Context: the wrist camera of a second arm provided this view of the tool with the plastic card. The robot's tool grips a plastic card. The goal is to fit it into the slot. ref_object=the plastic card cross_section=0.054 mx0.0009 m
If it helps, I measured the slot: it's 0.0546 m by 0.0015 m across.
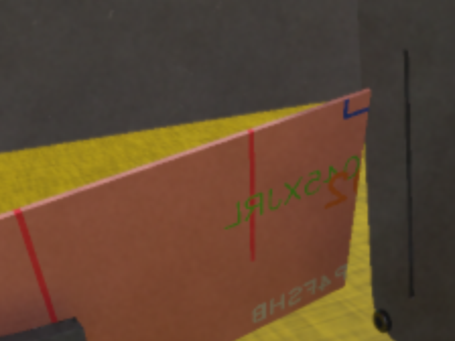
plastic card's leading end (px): (355, 200)
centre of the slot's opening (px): (409, 183)
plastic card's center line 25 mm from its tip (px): (256, 242)
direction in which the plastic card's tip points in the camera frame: [0.80, -0.40, 0.44]
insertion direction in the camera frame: [0.81, -0.29, 0.50]
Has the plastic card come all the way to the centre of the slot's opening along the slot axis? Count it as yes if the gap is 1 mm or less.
no
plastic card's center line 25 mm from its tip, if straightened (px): (254, 228)
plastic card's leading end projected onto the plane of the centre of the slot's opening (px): (392, 189)
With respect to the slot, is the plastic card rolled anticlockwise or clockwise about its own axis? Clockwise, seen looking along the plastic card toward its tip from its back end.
clockwise
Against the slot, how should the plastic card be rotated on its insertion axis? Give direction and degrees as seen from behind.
Anticlockwise 24°
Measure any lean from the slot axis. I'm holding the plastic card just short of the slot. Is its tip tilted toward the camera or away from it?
Toward the camera.
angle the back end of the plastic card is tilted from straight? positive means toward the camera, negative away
-3°
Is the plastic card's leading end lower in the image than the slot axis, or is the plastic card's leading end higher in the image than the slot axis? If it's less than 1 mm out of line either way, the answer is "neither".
neither
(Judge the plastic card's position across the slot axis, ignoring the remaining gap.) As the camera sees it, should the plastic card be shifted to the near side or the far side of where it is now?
the near side
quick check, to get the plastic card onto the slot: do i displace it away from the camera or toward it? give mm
toward the camera, 6.1 mm
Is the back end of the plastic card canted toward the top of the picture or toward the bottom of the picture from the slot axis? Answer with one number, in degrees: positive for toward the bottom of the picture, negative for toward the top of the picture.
6
